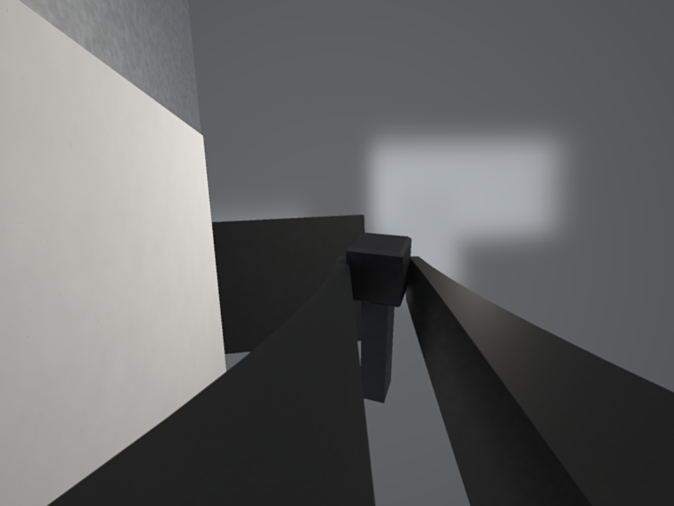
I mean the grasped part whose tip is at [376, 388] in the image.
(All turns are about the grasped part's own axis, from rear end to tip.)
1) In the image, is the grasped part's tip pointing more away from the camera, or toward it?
Away

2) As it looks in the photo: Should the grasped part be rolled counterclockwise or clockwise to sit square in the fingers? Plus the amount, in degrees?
19 deg counterclockwise
